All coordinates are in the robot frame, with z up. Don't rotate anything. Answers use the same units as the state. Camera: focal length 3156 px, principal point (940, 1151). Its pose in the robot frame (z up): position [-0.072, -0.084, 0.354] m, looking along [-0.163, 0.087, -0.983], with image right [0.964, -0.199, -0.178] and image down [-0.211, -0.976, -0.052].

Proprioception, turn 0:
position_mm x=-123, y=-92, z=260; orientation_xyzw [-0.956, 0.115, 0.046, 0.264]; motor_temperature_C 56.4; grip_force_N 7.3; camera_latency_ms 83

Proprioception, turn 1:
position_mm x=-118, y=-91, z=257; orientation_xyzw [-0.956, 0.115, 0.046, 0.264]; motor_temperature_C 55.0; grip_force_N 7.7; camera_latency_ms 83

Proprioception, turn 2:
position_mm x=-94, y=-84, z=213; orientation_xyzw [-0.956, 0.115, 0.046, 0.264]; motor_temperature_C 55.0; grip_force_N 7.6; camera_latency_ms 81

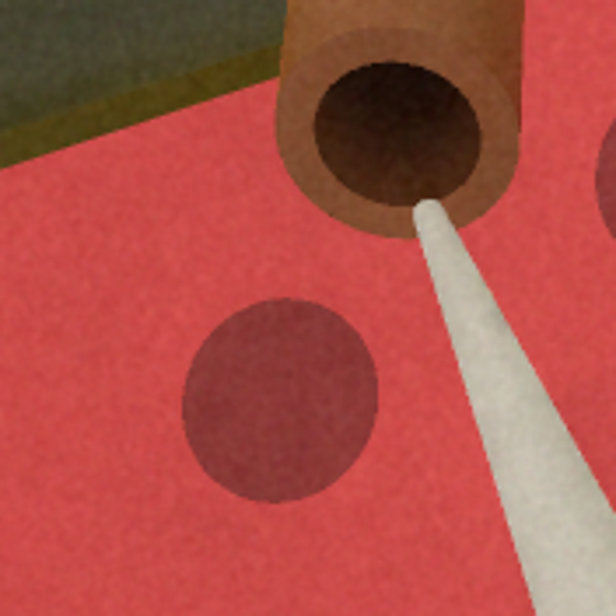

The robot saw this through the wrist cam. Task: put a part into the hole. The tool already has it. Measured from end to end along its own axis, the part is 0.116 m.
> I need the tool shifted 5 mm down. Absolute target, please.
x=-94, y=-84, z=208

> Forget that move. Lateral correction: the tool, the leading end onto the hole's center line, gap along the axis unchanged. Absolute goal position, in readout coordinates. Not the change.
x=-95, y=-83, z=215

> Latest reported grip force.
7.6 N

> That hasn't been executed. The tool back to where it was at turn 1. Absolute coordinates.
x=-118, y=-91, z=257
